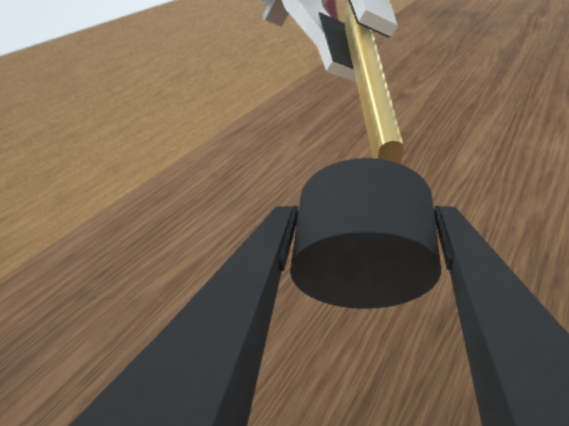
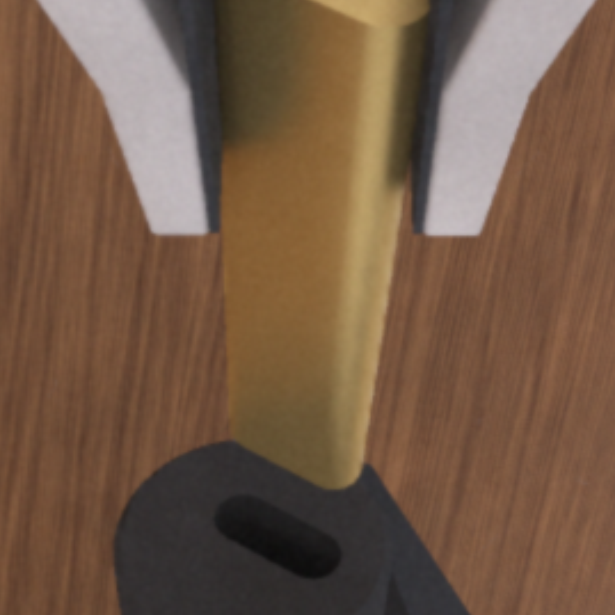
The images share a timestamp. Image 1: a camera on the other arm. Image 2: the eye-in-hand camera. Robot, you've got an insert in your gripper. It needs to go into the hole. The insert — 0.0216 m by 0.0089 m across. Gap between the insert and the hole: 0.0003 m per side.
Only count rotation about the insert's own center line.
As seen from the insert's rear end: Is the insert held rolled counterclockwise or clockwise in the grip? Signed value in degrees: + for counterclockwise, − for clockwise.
-30

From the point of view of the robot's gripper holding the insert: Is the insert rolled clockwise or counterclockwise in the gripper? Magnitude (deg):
30° clockwise

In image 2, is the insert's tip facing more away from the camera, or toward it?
away
